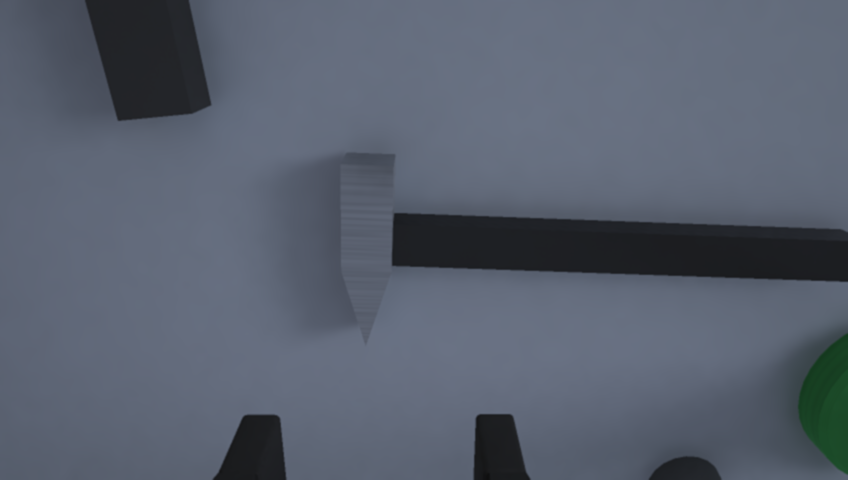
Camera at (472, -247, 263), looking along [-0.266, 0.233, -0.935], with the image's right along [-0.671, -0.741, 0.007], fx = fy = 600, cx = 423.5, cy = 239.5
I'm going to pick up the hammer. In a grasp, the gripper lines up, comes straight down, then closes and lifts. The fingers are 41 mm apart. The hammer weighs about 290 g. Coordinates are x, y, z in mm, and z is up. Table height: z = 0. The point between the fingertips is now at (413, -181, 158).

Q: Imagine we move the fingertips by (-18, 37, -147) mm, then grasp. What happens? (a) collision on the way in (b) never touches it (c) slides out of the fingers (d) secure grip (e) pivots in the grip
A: d

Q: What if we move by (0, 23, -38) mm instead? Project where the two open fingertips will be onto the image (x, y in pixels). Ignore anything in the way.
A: (257, 401) and (402, 400)

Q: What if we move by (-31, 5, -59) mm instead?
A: (382, 389) and (508, 388)
